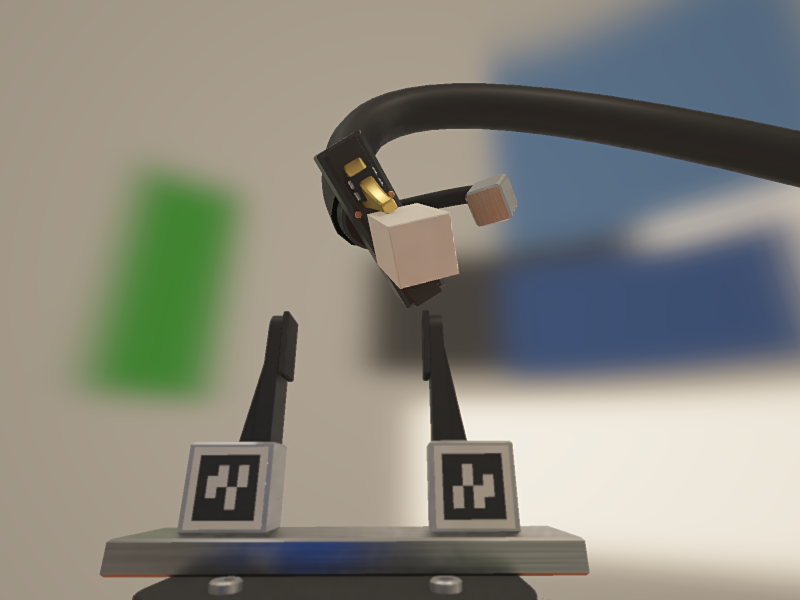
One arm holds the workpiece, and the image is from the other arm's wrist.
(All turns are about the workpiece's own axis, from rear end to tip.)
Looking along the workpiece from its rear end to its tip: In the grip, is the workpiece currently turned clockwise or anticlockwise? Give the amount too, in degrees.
Anticlockwise, 19°

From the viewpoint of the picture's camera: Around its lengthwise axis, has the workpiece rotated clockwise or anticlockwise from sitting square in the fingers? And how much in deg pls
Clockwise, 19°

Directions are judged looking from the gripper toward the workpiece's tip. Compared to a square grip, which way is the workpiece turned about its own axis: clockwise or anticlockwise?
Anticlockwise

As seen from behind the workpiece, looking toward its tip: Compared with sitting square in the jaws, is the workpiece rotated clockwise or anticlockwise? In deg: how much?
Anticlockwise, 19°
